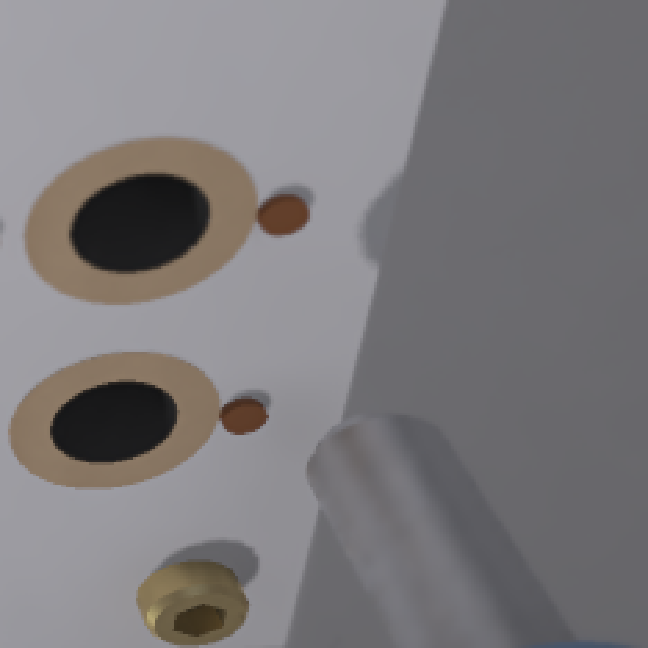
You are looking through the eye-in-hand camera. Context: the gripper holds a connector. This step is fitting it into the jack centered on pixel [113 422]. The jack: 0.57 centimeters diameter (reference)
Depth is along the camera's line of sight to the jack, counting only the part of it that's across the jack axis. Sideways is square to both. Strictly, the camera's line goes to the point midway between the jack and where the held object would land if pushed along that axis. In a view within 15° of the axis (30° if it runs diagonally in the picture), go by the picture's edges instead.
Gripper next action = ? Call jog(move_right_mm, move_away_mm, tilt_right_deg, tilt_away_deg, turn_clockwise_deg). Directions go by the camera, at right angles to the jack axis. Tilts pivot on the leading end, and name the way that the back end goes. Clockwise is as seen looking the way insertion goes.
jog(-9.0, 0.7, 0, 0, 0)
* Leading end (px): (366, 443)
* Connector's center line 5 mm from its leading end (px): (434, 558)
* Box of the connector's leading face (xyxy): [317, 412, 415, 473]
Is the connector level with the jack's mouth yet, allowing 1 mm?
No
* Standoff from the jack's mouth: 5 mm
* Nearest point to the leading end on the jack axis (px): (155, 521)
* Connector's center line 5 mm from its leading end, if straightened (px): (434, 558)
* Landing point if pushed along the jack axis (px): (308, 345)
